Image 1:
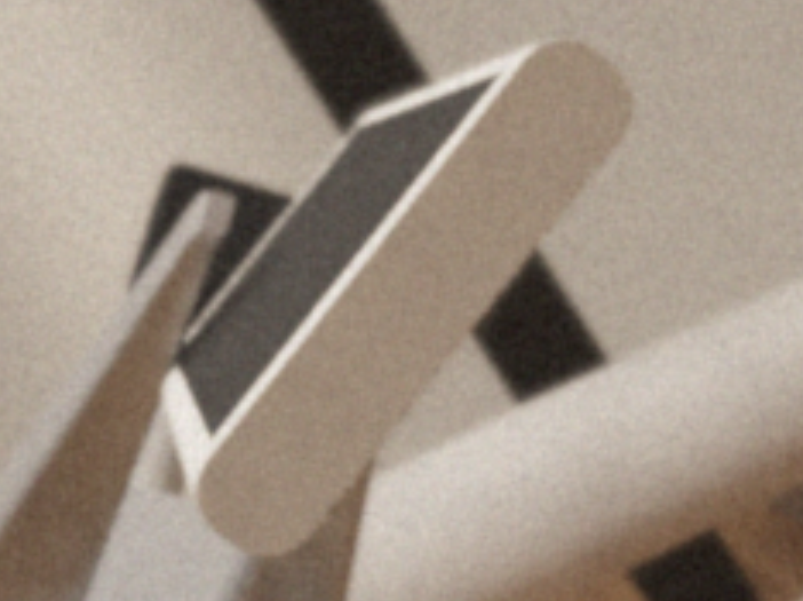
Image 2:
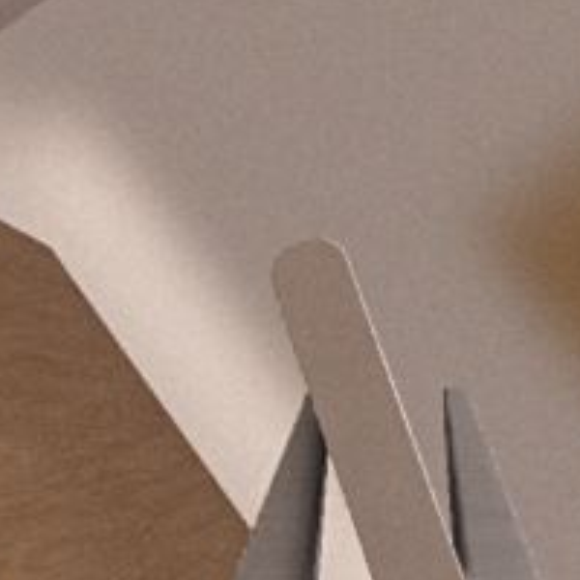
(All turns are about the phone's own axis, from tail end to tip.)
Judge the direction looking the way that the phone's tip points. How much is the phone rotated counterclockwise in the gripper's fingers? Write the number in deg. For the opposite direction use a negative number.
21

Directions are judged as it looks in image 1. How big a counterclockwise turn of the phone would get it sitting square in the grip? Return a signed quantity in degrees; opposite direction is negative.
21

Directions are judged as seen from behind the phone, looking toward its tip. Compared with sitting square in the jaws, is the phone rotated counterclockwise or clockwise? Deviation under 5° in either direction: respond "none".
counterclockwise
